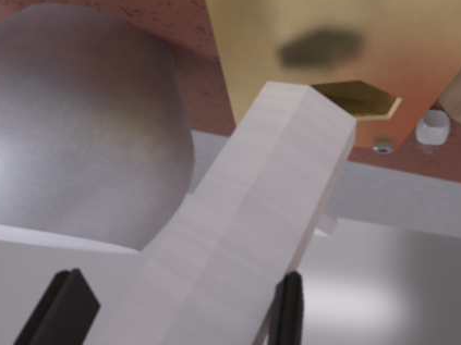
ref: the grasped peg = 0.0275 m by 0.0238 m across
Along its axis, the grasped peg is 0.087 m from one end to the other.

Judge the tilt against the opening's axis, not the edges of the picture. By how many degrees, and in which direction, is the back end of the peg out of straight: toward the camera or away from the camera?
2°, toward the camera

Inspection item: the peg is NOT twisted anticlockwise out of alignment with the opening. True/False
False

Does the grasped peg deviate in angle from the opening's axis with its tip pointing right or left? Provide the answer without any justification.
right

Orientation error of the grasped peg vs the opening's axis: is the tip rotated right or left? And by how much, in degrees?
right, 19°

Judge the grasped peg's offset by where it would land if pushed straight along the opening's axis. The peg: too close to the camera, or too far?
Too close

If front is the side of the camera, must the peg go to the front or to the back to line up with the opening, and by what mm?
To the back, 11.9 mm.

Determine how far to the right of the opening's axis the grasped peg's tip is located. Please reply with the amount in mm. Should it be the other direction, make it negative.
-10.0
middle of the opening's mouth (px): [351, 102]
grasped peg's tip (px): [312, 112]
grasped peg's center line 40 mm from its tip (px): [215, 288]
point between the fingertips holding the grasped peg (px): [186, 287]
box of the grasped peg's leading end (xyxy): [268, 81, 356, 140]
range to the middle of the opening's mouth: 11.9 cm
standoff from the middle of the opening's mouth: 9.0 mm
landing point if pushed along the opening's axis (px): [317, 80]
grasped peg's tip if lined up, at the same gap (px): [348, 133]
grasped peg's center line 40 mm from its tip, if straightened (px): [280, 309]
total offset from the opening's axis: 15.6 mm
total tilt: 19°
